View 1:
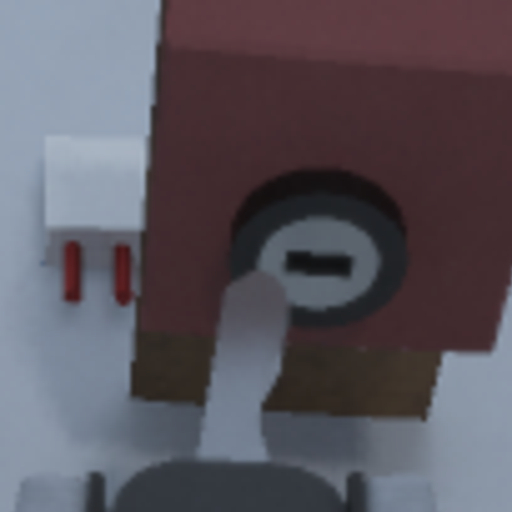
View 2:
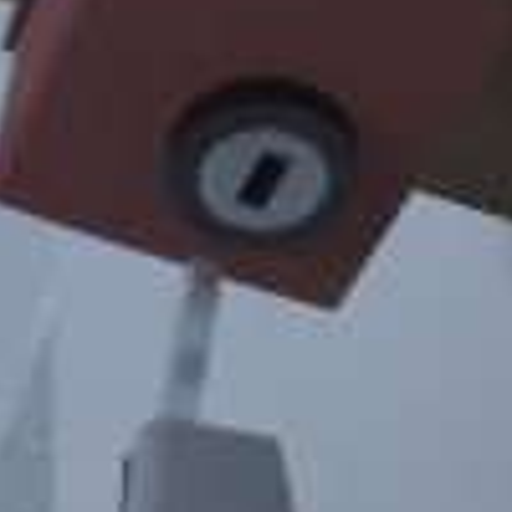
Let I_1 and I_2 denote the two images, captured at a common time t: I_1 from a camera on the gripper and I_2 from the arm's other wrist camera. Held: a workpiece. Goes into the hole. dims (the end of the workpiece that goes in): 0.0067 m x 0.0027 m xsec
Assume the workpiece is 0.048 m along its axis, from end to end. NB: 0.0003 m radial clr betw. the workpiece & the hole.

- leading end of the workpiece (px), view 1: (261, 282)
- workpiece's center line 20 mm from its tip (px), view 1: (245, 411)
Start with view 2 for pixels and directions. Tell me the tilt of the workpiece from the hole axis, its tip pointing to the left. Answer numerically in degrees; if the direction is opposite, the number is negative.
-5
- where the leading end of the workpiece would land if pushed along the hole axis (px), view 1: (262, 234)
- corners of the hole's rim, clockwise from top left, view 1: (286, 249), (355, 254), (350, 277), (283, 272)
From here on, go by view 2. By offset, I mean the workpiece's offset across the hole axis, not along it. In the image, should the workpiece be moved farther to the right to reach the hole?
Yes
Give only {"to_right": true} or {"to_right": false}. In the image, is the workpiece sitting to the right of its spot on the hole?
{"to_right": false}
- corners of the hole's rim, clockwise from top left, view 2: (262, 149), (293, 159), (262, 211), (232, 201)
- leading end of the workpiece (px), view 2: (203, 267)
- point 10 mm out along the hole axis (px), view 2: (264, 247)
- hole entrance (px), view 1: (318, 264)
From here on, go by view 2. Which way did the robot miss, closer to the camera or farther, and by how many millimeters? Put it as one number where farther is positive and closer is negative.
+4 mm
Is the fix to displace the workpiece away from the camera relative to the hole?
No
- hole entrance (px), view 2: (262, 181)
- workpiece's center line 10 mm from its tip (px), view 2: (191, 341)
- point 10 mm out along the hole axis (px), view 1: (320, 326)
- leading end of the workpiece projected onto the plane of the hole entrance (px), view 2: (204, 215)
